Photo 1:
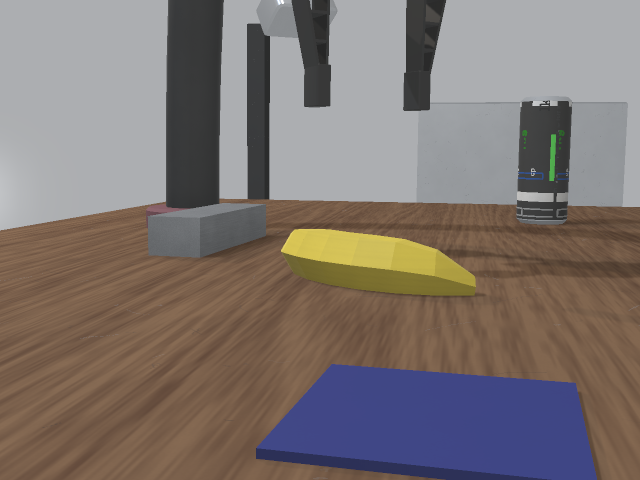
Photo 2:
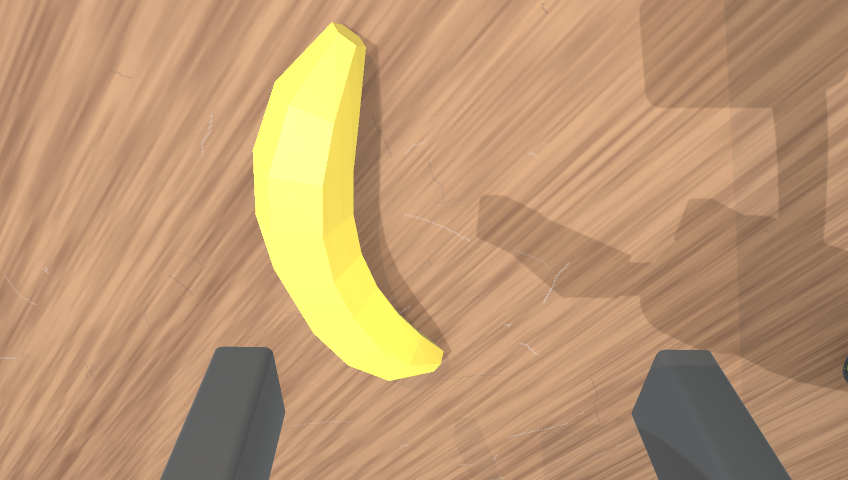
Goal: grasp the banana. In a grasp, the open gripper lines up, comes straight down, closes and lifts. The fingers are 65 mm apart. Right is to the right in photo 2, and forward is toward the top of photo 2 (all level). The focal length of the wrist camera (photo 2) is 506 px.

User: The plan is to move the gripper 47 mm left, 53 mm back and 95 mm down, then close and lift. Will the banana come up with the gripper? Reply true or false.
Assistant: true

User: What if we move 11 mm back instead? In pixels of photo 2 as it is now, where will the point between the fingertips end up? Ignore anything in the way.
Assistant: (460, 419)

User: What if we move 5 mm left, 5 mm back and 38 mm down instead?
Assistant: (429, 271)

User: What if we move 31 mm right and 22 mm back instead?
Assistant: (607, 451)
